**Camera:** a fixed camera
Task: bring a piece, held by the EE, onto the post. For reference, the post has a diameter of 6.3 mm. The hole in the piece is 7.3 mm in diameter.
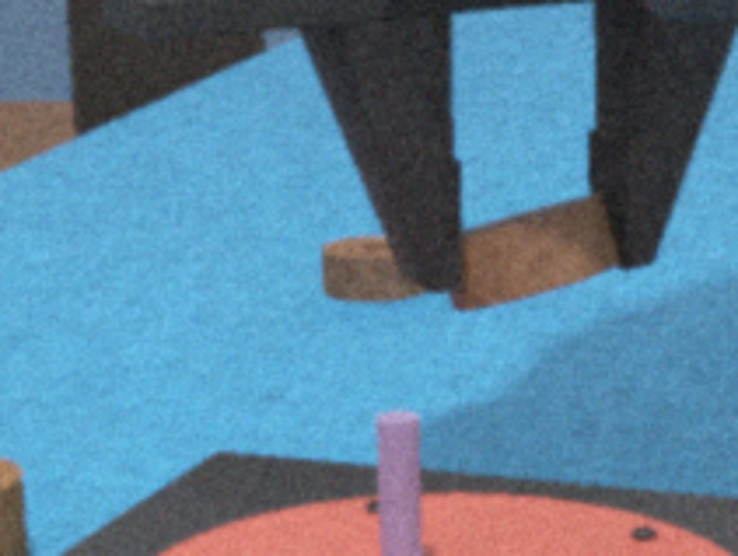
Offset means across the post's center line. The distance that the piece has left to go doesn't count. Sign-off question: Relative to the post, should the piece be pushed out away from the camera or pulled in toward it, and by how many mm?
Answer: In toward the camera, 38 mm

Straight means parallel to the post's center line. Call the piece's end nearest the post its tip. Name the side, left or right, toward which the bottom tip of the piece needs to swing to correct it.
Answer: left

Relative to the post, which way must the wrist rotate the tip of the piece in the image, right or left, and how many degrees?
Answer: Left, 15 degrees

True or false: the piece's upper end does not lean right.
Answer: true

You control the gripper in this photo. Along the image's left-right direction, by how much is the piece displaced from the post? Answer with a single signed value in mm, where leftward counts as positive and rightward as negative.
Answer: -21 mm

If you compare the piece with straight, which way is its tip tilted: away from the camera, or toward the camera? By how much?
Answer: Toward the camera, 8 degrees

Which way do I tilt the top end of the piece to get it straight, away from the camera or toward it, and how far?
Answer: Toward the camera, 8 degrees

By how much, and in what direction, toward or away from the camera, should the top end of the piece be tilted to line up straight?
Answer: 8° toward the camera
